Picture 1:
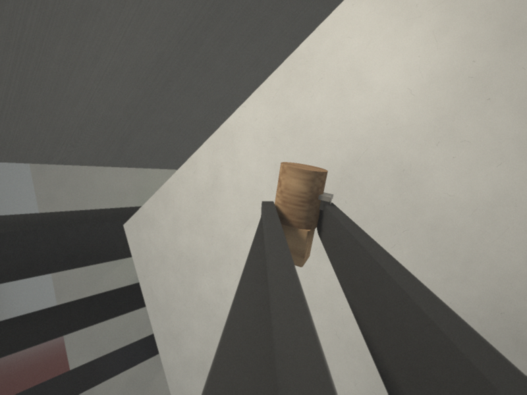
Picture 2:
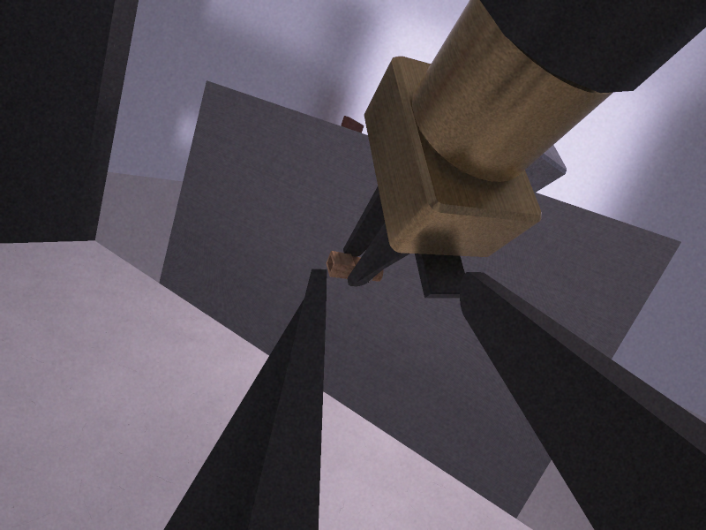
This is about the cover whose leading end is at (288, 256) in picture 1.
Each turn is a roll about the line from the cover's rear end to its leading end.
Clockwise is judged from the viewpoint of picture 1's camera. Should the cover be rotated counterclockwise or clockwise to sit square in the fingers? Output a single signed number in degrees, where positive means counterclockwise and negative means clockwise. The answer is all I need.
27
